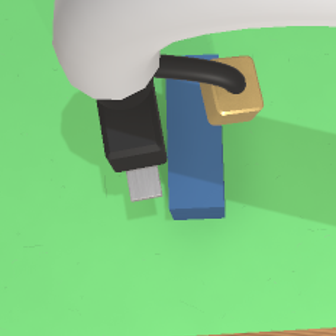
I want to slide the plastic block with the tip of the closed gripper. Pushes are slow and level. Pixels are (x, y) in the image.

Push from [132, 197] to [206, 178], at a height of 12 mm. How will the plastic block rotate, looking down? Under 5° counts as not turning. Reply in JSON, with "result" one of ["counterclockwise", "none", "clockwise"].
{"result": "counterclockwise"}

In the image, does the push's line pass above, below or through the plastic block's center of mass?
Below it

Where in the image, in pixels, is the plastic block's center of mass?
[195, 138]

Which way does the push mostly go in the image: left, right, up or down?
right
